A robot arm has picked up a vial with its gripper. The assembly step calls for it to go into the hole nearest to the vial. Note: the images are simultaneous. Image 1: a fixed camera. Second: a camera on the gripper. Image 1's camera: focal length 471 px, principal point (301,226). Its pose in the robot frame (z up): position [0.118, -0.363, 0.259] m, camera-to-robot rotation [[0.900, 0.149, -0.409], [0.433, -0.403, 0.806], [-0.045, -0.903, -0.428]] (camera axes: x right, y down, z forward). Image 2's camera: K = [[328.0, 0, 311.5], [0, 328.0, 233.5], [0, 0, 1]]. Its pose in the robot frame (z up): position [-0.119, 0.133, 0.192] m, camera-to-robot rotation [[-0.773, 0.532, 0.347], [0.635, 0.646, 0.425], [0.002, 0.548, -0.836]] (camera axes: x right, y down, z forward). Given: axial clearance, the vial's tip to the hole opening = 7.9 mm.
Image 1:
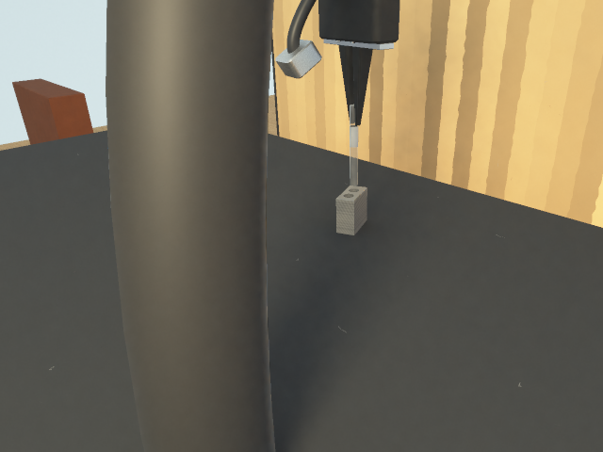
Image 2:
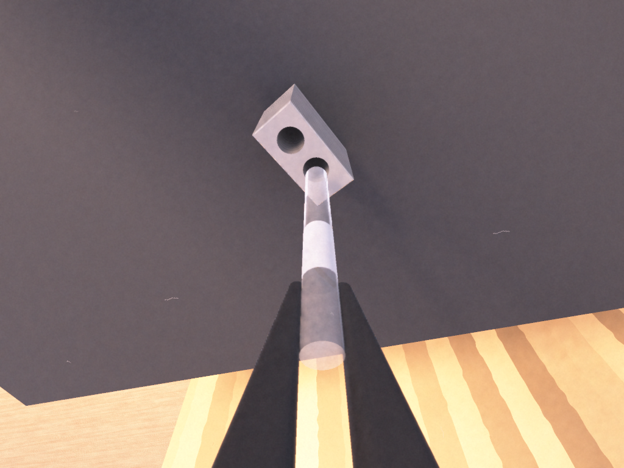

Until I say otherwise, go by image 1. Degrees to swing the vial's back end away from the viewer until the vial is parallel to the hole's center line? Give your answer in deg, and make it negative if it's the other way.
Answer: 0
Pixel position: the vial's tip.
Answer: (353,184)
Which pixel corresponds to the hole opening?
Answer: (353,190)
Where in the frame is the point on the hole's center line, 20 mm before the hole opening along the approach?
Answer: (353,175)
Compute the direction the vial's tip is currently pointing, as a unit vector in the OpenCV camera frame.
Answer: [0.05, 0.90, 0.43]
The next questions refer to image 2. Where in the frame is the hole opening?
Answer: (316,170)
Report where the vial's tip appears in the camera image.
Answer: (316,176)
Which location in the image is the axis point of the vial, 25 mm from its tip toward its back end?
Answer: (317,199)
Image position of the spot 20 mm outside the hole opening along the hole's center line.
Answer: (316,186)
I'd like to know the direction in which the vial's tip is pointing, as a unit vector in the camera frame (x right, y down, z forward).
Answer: [0.00, -0.55, 0.84]
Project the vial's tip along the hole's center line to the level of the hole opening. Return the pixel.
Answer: (316,169)
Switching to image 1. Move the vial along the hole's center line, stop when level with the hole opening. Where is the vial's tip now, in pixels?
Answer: (353,190)
